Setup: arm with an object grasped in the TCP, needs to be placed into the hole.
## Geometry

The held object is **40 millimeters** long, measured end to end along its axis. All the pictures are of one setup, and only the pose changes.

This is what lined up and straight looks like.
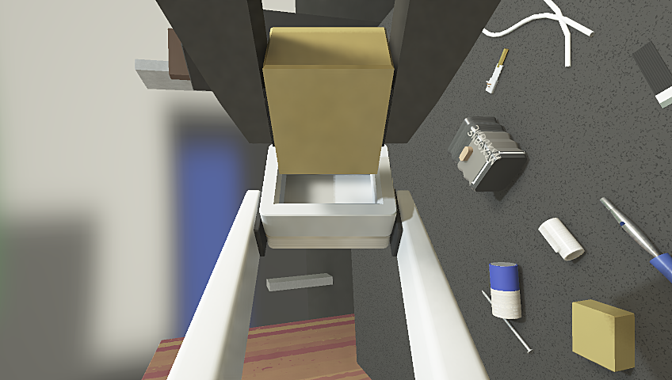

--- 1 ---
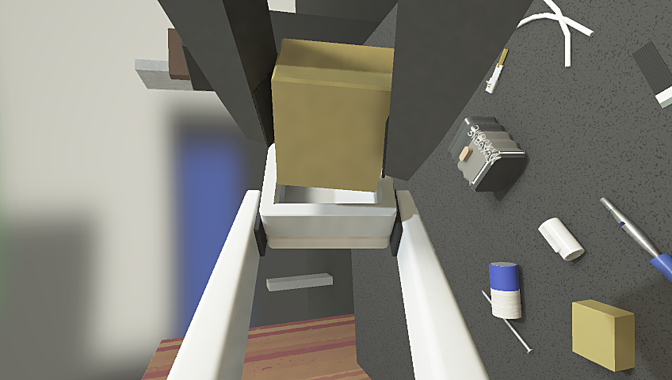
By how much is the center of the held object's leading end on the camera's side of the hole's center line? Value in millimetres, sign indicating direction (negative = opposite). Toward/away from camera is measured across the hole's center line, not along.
4

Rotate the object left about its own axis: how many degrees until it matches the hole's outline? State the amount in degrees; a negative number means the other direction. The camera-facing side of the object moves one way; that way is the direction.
-3

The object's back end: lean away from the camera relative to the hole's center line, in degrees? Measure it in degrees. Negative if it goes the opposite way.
1

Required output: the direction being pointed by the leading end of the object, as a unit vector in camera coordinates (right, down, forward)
[-0.07, 0.64, 0.77]

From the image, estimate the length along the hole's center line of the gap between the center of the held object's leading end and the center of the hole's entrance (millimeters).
9 mm

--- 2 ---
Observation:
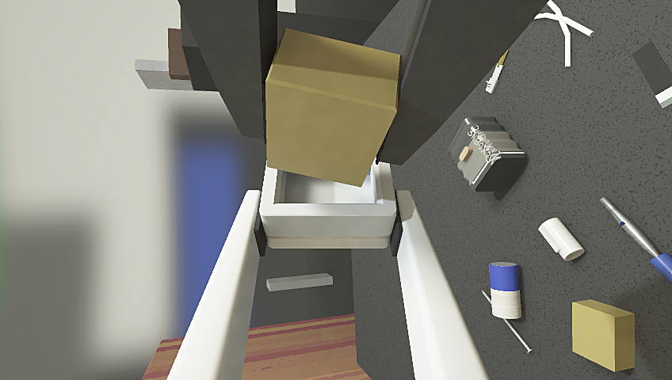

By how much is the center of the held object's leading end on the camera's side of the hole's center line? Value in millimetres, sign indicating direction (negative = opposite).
0

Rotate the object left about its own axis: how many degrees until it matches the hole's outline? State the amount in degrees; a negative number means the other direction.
-9

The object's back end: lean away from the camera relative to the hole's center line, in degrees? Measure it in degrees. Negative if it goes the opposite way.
-11

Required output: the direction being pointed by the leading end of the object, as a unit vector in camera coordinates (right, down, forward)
[-0.14, 0.47, 0.87]

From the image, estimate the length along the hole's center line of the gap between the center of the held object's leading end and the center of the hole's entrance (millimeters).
11 mm

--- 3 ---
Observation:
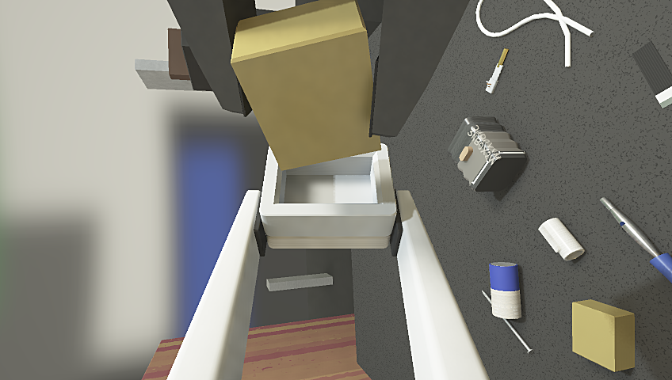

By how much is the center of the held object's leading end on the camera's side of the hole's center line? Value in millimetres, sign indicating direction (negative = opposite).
1

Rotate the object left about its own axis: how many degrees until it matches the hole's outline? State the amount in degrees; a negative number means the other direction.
5

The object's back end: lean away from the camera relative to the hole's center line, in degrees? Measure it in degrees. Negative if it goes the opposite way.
-1

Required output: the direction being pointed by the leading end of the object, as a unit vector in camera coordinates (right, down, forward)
[0.20, 0.61, 0.77]

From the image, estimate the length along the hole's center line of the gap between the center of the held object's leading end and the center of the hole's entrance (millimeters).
18 mm

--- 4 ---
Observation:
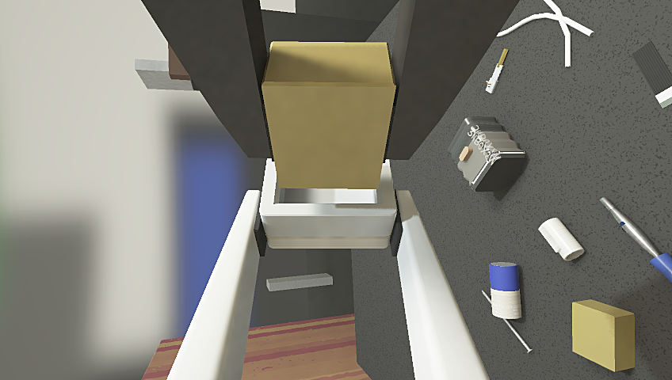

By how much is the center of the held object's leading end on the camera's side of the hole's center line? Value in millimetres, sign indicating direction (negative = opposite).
5

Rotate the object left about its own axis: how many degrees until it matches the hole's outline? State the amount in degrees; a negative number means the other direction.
-1

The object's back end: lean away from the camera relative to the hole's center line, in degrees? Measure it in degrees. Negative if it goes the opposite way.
0

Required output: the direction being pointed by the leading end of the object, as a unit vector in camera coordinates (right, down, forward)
[0.00, 0.63, 0.78]

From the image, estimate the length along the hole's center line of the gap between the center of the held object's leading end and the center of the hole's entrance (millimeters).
10 mm

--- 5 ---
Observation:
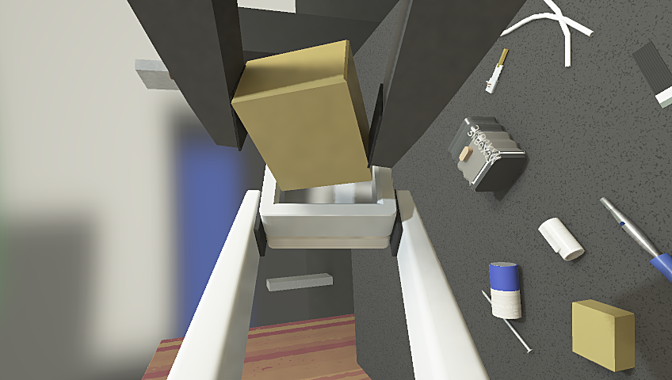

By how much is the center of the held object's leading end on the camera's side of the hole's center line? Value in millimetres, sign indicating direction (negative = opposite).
0

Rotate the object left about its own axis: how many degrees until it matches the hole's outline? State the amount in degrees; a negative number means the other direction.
-4

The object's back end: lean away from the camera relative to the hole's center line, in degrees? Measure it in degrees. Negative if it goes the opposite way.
1

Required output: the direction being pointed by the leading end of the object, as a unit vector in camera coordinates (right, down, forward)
[0.26, 0.62, 0.74]

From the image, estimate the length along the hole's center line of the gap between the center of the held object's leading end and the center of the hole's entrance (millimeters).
6 mm

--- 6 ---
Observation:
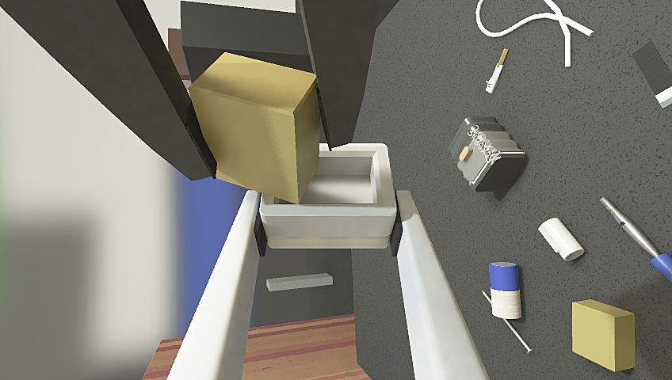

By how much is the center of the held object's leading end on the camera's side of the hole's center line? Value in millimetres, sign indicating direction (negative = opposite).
-4

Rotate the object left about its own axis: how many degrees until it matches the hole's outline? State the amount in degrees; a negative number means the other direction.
-20

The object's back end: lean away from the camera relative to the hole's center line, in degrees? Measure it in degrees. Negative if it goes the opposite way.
0

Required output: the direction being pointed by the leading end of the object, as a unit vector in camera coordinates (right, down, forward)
[-0.04, 0.63, 0.78]

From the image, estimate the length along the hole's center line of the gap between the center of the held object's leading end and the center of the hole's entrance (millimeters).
1 mm

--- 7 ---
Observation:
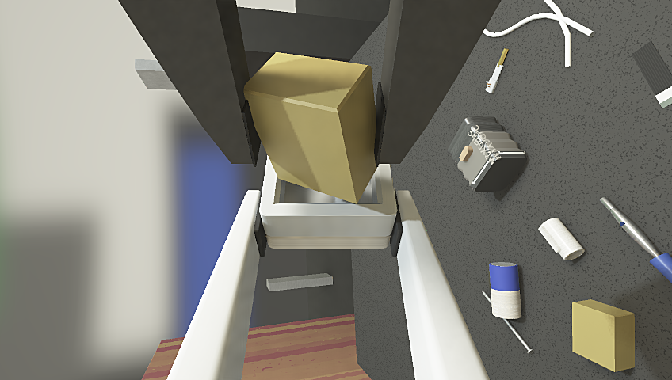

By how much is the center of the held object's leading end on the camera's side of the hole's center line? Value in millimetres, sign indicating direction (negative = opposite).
1

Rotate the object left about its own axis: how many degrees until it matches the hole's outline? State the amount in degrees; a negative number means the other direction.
-28

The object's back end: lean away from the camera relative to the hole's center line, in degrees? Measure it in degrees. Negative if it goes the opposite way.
-1

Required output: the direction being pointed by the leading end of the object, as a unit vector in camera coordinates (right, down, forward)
[0.18, 0.61, 0.77]

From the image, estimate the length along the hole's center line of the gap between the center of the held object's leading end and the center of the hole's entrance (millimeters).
4 mm
